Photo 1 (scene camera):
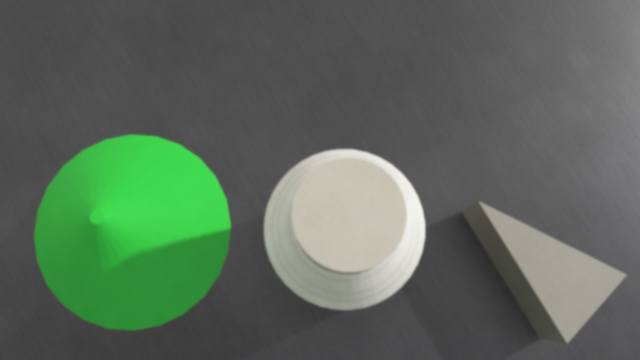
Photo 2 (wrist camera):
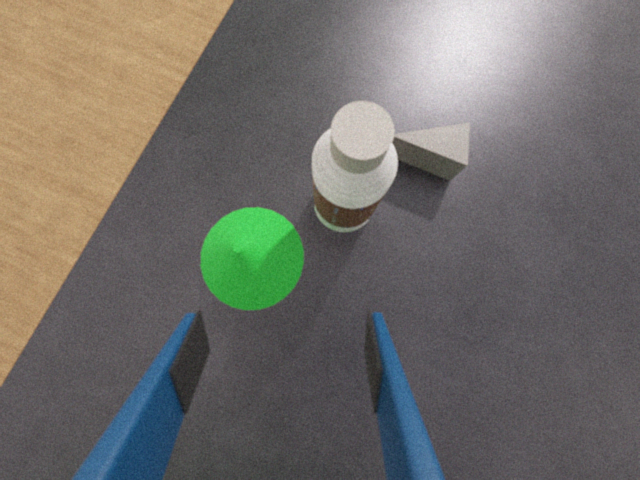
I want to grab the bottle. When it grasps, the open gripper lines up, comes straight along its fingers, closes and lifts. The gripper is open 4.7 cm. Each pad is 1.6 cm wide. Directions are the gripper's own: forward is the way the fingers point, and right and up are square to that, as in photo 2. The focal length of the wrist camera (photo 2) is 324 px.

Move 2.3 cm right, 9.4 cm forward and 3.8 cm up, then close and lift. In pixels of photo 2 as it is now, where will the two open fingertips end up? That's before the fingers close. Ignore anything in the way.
(297, 130) and (394, 130)

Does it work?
Yes.

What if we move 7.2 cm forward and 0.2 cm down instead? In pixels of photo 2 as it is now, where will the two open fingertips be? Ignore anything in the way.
(251, 225) and (347, 225)

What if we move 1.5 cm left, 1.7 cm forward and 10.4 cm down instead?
(223, 457) and (317, 457)

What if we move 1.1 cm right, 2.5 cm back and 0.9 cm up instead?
(215, 386) and (435, 385)

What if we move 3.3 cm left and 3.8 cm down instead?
(131, 408) and (265, 408)

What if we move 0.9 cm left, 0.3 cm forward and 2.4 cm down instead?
(195, 377) and (334, 376)

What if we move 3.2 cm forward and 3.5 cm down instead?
(242, 333) and (350, 333)

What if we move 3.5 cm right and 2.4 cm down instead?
(323, 383) and (465, 383)

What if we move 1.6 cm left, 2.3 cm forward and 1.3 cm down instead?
(188, 311) and (313, 311)
